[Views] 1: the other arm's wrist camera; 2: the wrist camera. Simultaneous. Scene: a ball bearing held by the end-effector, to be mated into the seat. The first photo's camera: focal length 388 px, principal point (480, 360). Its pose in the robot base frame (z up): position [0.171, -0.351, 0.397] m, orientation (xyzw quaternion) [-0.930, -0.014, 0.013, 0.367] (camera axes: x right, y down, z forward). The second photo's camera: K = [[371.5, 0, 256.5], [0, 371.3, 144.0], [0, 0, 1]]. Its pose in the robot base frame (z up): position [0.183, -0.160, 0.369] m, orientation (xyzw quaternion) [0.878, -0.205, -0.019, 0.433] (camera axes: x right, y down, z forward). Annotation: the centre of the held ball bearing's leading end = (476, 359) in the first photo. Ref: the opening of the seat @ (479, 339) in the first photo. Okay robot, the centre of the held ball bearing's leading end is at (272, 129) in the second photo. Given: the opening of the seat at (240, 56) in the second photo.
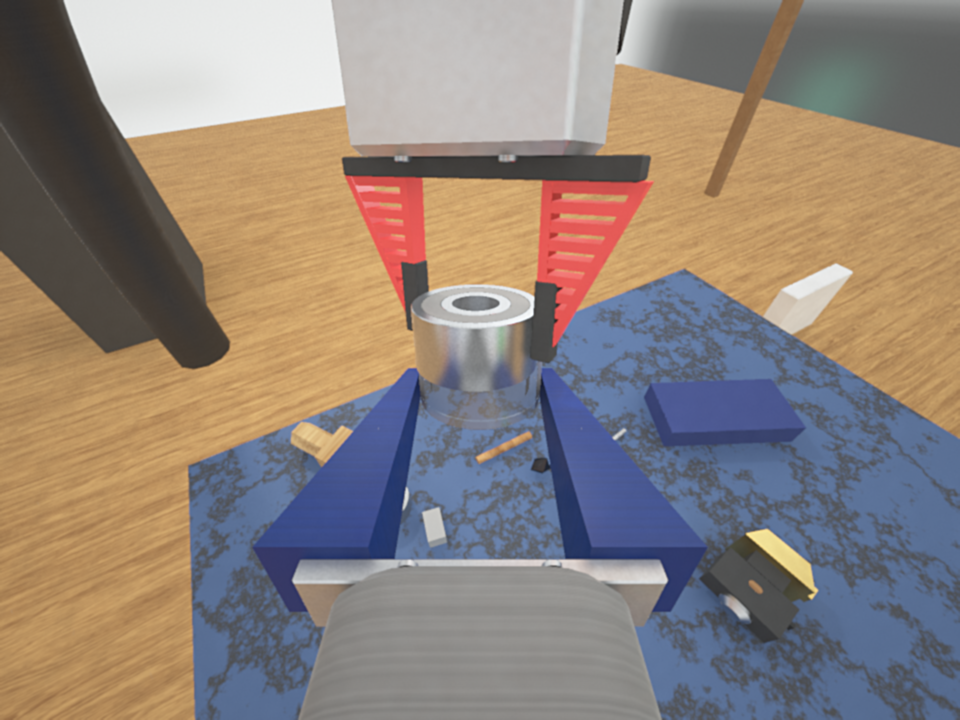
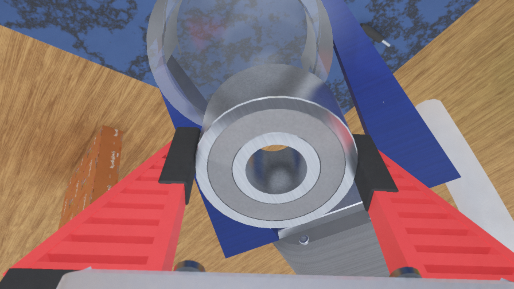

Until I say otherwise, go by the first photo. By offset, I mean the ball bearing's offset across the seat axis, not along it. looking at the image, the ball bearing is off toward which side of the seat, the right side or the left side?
the left side
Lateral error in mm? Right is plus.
-1.5 mm
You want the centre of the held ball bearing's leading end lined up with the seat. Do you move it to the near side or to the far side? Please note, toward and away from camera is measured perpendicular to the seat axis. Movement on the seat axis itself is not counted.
far side
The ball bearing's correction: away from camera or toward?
Away from the camera.
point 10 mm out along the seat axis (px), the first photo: (479, 317)
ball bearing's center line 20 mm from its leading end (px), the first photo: (475, 309)
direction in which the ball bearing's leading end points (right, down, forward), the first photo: [0.00, 0.89, 0.46]
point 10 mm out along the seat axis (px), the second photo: (239, 68)
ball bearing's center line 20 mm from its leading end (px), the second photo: (275, 165)
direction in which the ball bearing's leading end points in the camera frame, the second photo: [-0.01, -0.54, 0.84]
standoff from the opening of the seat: 2.9 mm
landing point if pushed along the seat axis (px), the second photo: (272, 124)
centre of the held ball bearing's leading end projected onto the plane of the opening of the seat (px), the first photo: (476, 366)
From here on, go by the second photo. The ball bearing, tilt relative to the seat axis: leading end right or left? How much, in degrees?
0.0 deg
